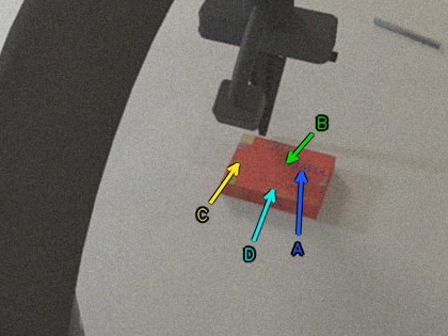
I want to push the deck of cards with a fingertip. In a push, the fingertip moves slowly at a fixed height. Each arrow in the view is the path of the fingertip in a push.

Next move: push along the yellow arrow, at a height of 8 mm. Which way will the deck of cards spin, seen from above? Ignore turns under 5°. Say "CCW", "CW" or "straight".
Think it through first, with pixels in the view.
The push goes from (210, 202) to (237, 164).
In the view, it goes mostly up.
The center of mass is at (278, 175).
The push's line passes left of the center of mass.
Pushing up, left of the center of mass, turns it clockwise.
Answer: CW
